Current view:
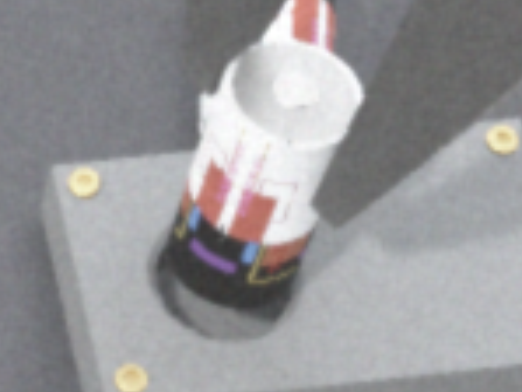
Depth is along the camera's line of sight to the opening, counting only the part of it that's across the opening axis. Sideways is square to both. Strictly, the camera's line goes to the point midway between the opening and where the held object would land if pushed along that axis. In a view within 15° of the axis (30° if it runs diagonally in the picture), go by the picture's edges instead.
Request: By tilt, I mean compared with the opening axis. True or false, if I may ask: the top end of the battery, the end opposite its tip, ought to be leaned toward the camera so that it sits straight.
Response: True
